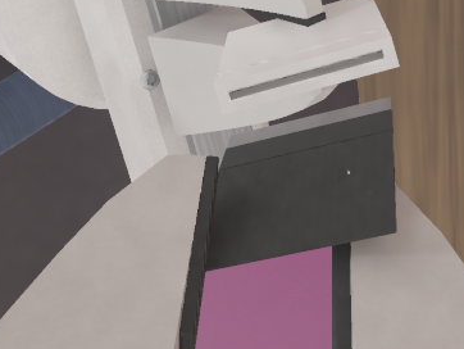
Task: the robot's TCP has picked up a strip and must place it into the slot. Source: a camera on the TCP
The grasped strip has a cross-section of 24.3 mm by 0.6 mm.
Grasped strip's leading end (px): [309, 118]
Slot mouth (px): [305, 75]
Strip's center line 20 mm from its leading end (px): [297, 191]
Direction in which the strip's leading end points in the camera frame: [0.16, -0.30, 0.94]
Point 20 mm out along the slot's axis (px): [309, 120]
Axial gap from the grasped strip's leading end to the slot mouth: 10.6 mm
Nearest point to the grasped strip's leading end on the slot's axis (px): [307, 97]
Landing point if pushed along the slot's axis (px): [307, 95]
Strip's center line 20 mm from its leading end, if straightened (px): [313, 174]

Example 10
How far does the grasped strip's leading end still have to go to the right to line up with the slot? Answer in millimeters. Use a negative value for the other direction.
-0.1

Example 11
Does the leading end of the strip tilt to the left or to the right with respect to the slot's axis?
Right

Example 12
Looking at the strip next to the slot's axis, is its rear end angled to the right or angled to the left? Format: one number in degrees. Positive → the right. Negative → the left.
-6.3

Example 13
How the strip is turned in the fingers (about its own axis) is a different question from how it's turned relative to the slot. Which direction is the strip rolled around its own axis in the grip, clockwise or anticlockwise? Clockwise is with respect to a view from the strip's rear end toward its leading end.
Anticlockwise

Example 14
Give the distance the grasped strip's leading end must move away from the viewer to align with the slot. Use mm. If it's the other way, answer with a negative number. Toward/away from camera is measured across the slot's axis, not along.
-3.1

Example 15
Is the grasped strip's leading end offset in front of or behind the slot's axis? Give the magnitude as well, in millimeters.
3.1 mm behind

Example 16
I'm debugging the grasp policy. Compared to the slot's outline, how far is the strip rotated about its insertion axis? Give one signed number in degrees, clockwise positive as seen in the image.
-1.5°

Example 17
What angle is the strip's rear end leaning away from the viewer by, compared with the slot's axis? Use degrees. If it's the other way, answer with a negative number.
6.2

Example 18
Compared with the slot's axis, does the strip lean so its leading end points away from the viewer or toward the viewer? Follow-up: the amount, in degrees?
6.2 deg toward
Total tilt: 8.8 deg
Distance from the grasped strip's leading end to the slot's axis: 3.1 mm
